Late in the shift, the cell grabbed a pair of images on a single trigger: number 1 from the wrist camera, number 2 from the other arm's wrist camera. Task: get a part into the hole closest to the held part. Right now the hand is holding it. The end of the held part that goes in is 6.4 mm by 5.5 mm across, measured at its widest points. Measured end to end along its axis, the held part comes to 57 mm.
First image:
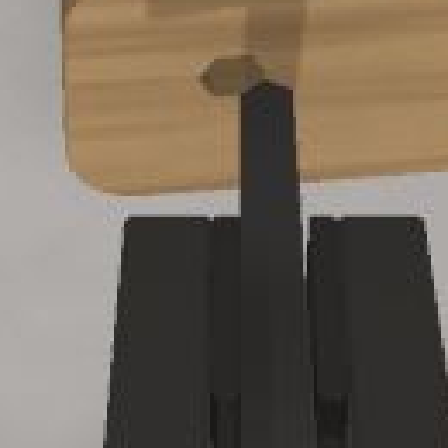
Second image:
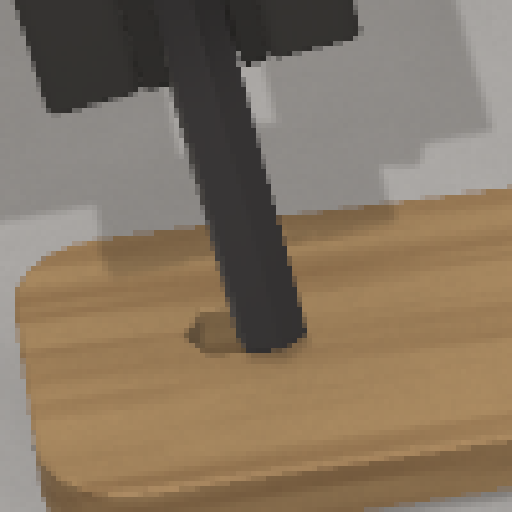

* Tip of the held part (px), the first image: [267, 102]
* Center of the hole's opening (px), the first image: [232, 77]
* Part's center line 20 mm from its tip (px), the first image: [271, 222]
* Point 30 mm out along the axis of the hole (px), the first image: [277, 335]
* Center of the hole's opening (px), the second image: [225, 330]
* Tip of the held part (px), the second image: [273, 340]
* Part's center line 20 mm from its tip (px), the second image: [218, 129]
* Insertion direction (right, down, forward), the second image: [-0.06, 0.76, 0.65]
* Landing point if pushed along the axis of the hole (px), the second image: [274, 348]
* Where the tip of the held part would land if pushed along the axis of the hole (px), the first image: [266, 95]
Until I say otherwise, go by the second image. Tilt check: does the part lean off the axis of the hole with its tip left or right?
Right
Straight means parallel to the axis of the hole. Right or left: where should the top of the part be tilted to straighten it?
right
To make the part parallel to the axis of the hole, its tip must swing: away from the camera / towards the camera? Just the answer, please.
Away
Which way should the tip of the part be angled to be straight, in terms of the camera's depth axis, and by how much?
Away from the camera, 16°
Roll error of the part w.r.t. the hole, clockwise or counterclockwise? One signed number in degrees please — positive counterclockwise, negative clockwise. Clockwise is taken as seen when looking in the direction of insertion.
-21
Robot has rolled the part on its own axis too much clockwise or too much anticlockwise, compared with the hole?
clockwise
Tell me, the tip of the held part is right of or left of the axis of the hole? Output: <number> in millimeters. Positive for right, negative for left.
4.1
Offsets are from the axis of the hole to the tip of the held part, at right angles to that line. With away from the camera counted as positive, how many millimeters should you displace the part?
2.9 mm
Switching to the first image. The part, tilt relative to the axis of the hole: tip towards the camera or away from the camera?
Away
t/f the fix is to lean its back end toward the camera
false
